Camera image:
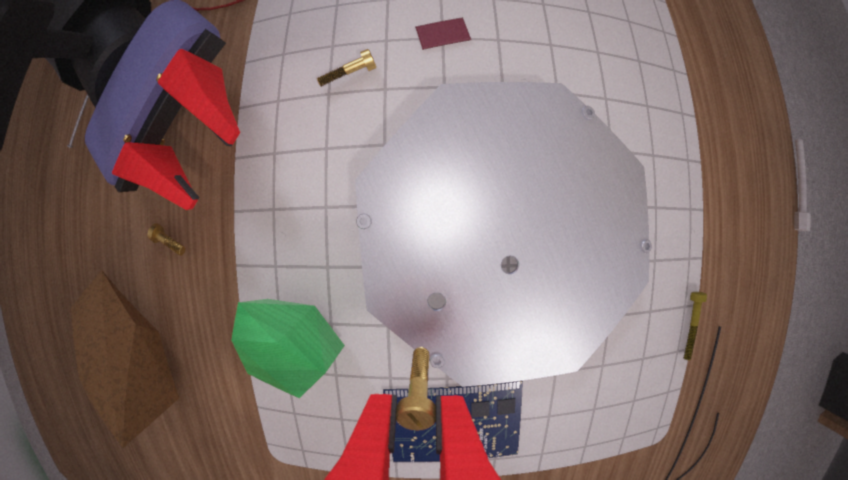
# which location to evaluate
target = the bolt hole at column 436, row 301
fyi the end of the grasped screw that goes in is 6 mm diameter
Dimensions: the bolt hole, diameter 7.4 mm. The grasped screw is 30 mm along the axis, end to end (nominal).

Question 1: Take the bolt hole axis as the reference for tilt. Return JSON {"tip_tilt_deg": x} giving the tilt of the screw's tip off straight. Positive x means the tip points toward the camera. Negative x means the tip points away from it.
{"tip_tilt_deg": 18.9}
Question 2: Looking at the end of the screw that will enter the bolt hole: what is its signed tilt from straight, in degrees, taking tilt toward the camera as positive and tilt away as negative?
18.9°
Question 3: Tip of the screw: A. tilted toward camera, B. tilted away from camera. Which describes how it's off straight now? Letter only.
A
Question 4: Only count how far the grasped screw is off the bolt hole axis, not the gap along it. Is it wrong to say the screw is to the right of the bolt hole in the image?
Yes
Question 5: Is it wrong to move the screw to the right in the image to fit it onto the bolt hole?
No
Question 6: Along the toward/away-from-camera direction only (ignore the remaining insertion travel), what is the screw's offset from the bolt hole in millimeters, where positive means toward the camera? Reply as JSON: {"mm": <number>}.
{"mm": -12}
